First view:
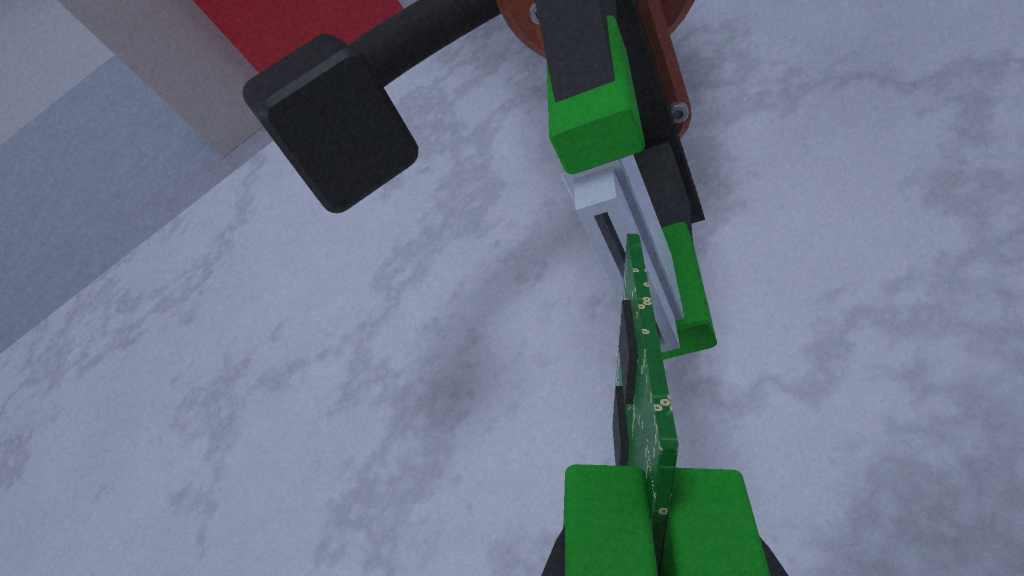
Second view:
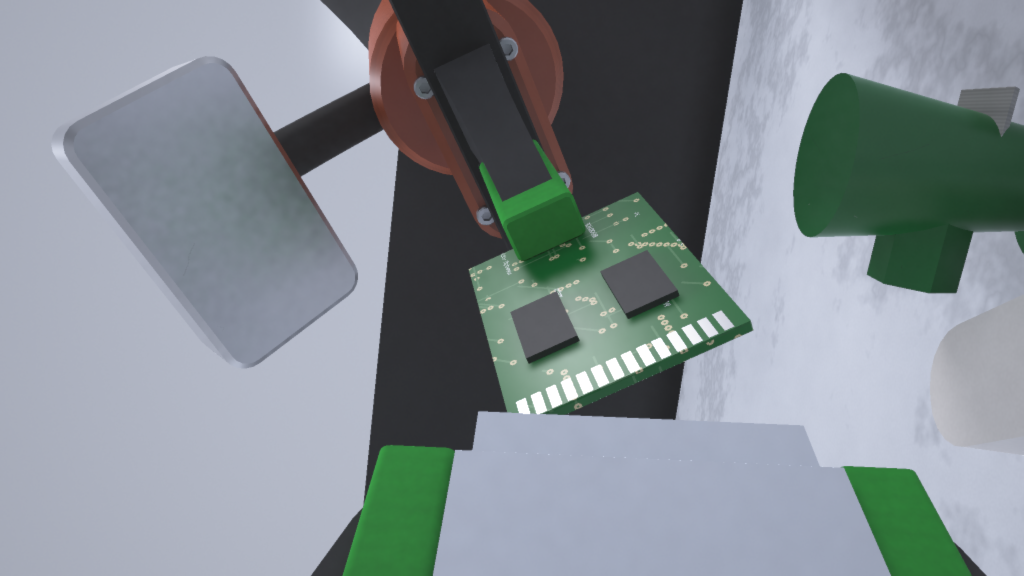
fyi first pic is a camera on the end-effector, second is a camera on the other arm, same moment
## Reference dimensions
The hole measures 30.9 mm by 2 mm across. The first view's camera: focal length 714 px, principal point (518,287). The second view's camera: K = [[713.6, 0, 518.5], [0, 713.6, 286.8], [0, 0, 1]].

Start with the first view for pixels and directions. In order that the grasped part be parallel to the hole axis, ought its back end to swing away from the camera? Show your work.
If it were straight, the grasped part would be seen about 49° from end-on
It's seen about 35° from end-on
Its back end leans 49 - 35 = 14° toward the camera, so its leading end points away from the camera
Final answer: yes
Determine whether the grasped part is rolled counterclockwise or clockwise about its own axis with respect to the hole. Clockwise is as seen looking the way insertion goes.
clockwise
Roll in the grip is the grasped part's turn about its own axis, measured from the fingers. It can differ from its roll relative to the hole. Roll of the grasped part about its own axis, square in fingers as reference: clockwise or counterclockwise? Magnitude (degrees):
0 deg
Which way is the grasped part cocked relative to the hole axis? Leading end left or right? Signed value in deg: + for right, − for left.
0
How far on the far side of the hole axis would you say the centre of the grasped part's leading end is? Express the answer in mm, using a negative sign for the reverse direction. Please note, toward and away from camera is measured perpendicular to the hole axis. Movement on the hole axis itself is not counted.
0.4
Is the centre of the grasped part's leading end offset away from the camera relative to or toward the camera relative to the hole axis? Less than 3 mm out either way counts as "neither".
neither
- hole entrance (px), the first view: (633,285)
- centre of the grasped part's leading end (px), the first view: (625,325)
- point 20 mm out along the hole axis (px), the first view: (648,393)
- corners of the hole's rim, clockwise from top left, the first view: (593,216), (607,211), (665,343), (654,346)
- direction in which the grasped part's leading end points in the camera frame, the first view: [0.06, -0.53, 0.85]
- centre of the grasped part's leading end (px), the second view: (632,380)
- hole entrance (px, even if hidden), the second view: (636,438)
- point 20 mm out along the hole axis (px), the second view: (624,330)
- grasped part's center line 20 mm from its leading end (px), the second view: (587,295)
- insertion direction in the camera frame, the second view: [-0.06, 0.54, -0.84]
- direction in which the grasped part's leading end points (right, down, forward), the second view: [0.19, 0.49, -0.85]
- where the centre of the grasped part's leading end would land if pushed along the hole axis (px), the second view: (638,424)
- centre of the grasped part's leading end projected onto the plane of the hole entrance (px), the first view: (620,289)
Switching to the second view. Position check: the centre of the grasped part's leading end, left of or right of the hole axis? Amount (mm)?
right, 0.3 mm
